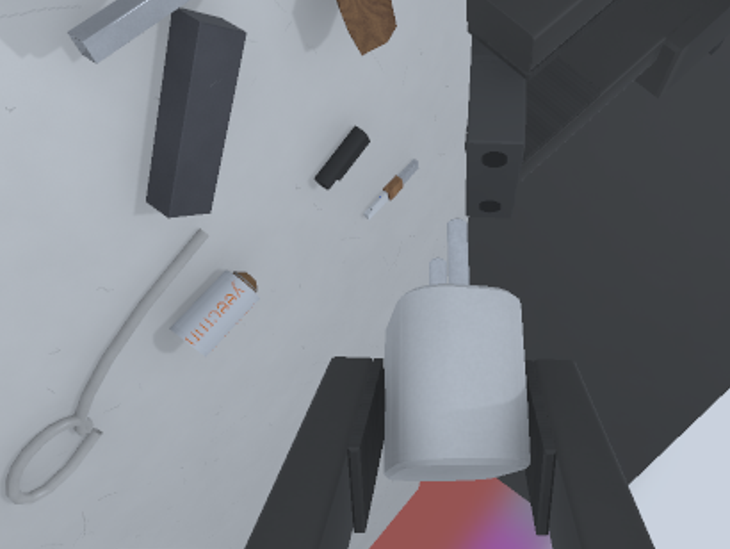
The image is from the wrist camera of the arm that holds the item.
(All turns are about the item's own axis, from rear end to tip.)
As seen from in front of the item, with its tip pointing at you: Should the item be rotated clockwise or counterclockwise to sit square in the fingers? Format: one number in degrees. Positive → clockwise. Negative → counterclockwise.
14
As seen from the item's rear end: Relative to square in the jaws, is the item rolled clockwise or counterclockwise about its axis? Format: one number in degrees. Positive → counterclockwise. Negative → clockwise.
-14
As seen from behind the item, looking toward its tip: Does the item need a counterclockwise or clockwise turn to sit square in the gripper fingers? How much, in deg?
counterclockwise, 14°
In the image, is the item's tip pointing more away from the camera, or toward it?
away
